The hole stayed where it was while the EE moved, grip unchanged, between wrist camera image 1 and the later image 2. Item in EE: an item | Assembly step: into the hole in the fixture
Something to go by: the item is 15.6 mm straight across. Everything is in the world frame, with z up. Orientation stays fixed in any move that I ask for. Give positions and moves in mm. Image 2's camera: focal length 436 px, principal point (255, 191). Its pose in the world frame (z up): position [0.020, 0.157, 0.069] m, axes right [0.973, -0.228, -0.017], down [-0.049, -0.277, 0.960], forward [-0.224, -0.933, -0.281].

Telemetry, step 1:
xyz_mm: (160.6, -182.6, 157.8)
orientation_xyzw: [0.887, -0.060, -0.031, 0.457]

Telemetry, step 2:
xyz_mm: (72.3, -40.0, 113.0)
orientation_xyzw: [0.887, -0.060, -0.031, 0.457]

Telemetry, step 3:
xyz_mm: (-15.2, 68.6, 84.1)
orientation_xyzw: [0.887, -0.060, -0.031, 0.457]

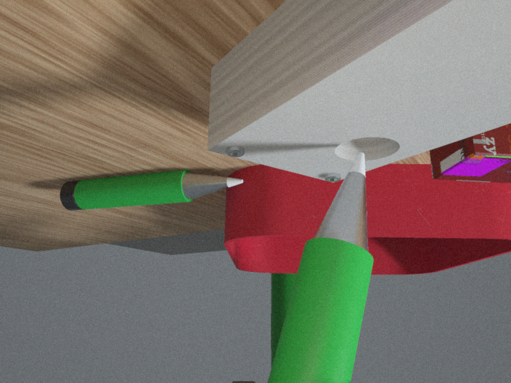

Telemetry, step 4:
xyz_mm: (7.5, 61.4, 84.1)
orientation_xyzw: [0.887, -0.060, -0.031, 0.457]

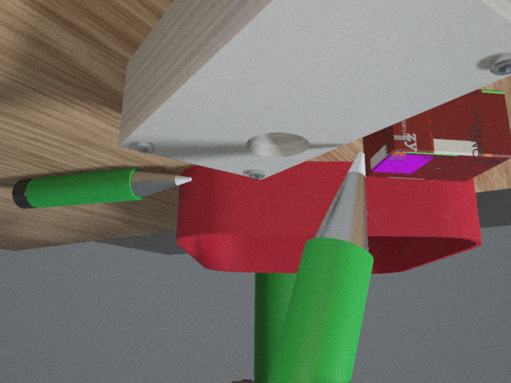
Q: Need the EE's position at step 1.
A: (160.6, -182.6, 157.8)
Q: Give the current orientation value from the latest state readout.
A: [0.887, -0.060, -0.031, 0.457]
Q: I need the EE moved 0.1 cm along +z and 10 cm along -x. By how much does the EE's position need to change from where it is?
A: (-100.0, 0.0, 1.0)
